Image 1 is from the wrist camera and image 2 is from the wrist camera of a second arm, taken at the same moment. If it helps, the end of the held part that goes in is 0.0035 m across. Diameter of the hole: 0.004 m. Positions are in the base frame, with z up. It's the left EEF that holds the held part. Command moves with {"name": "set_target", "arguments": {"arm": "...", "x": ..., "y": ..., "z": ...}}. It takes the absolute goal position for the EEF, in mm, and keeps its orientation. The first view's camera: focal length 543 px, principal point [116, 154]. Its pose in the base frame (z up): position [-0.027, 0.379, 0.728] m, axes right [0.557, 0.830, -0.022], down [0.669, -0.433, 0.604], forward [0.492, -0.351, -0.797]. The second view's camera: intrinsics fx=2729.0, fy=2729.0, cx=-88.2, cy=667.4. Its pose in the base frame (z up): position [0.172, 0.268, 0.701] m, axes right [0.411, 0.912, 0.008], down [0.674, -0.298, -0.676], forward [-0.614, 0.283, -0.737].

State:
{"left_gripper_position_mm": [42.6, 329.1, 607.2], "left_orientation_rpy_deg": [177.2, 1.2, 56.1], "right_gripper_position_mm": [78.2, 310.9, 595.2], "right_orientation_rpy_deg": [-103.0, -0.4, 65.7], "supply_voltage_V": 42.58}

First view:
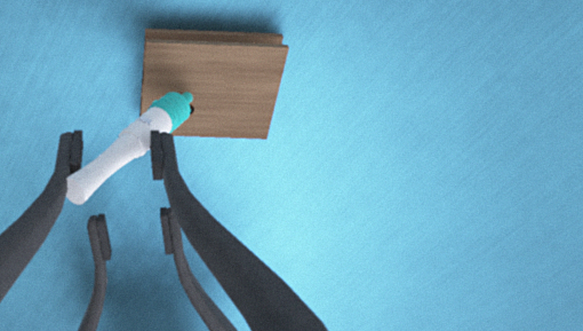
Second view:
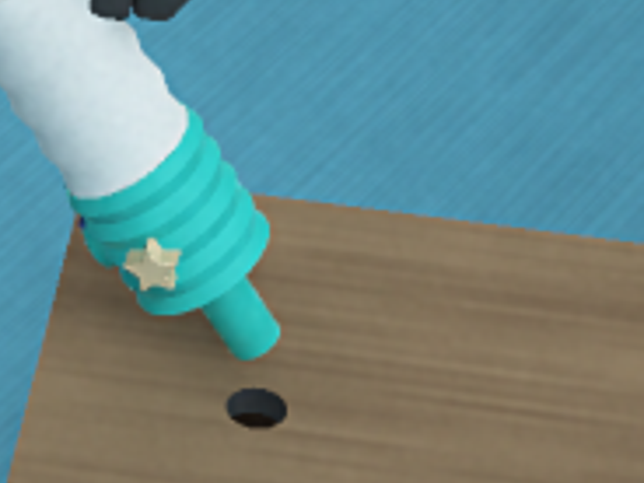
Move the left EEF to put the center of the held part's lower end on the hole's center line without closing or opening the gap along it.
{"name": "set_target", "arguments": {"arm": "left", "x": 47.3, "y": 326.6, "z": 607.2}}
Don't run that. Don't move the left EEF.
{"name": "set_target", "arguments": {"arm": "left", "x": 42.6, "y": 329.1, "z": 607.2}}
